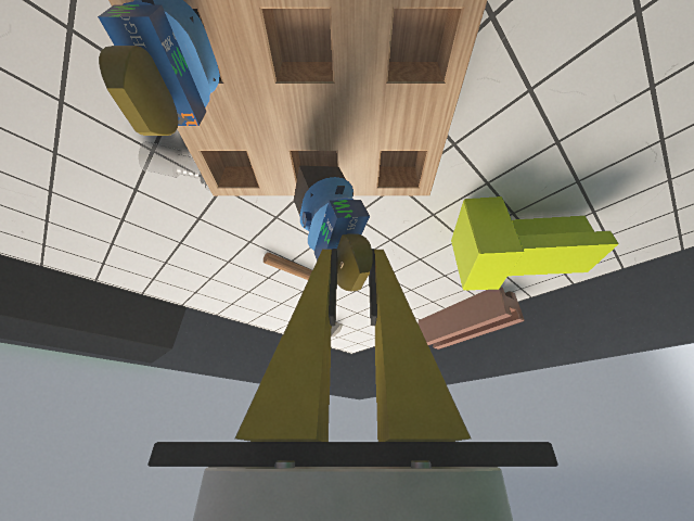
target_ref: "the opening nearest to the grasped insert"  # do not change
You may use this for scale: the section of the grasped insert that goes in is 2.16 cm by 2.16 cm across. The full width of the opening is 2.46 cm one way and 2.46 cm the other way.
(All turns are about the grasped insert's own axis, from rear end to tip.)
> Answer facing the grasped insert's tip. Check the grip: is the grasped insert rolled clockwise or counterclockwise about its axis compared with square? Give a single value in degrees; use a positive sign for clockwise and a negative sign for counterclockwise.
-18
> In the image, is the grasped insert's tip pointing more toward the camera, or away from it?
Away
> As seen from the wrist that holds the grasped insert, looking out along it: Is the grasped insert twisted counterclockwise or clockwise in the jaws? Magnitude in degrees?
Clockwise, 18°
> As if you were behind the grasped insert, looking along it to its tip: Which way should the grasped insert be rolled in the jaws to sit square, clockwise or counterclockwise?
Counterclockwise
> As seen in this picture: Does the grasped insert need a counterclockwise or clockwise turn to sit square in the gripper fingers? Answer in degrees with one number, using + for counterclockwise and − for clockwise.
+18
